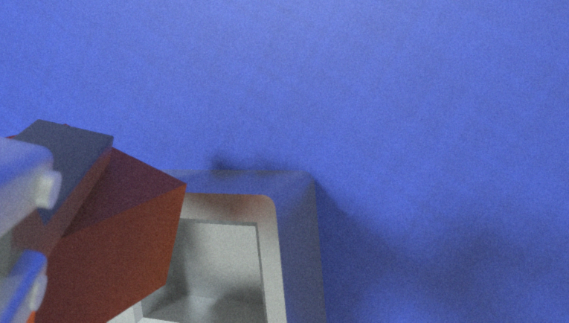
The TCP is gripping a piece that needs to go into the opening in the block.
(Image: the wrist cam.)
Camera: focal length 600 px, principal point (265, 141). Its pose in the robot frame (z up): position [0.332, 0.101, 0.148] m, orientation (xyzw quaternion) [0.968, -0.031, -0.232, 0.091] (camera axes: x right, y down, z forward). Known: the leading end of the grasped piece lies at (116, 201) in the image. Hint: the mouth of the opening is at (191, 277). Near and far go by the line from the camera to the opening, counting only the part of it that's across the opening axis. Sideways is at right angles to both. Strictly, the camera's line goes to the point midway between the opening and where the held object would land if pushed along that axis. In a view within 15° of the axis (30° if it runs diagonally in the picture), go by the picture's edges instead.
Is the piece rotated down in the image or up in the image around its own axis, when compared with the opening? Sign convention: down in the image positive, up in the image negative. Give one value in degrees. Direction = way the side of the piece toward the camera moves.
22
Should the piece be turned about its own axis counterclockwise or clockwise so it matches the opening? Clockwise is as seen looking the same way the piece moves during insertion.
counterclockwise
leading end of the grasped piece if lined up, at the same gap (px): (152, 305)
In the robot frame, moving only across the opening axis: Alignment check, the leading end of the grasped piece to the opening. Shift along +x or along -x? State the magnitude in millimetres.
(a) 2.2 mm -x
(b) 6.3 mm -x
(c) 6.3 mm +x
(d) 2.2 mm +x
c
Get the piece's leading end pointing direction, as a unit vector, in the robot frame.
[0.04, 0.01, -1.00]
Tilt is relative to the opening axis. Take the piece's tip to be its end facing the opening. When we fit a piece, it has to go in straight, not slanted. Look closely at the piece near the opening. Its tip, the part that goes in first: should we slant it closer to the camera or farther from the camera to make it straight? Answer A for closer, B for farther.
B
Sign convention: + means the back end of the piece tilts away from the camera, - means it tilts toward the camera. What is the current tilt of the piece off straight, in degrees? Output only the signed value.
+2
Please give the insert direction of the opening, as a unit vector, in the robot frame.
[0.00, 0.00, -1.00]
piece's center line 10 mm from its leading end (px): (85, 214)
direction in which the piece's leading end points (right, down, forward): [0.48, -0.20, 0.86]
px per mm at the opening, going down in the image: 3.8
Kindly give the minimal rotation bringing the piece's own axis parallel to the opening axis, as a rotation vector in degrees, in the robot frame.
[0, 2, 0]
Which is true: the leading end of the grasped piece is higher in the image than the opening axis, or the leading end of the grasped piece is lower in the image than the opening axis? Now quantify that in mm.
25.6 mm higher
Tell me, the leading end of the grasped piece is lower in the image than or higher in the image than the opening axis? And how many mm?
25.6 mm higher
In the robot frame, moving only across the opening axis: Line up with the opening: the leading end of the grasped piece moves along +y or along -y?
-y
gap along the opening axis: 16.9 mm
